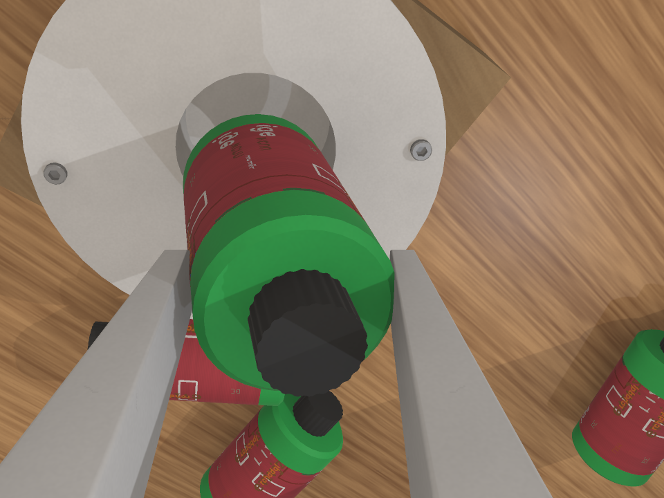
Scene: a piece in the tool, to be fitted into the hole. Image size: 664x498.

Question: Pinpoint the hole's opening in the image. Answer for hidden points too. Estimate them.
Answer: (256, 151)

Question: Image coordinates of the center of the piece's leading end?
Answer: (255, 181)

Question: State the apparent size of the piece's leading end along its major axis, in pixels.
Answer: 128 px

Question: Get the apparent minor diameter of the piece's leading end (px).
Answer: 118 px

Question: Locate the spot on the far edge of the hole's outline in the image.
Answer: (252, 221)

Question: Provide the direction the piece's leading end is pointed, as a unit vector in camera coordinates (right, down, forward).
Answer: [-0.22, -0.46, 0.86]

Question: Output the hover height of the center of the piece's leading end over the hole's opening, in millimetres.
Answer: 9 mm

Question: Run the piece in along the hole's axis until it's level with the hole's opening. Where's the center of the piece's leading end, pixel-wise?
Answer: (256, 169)

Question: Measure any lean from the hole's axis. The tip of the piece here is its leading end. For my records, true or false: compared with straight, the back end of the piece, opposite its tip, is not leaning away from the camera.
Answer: True

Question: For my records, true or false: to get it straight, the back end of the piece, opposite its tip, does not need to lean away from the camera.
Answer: False

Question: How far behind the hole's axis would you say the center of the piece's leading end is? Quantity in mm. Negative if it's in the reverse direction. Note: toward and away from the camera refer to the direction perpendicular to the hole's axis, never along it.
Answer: 6
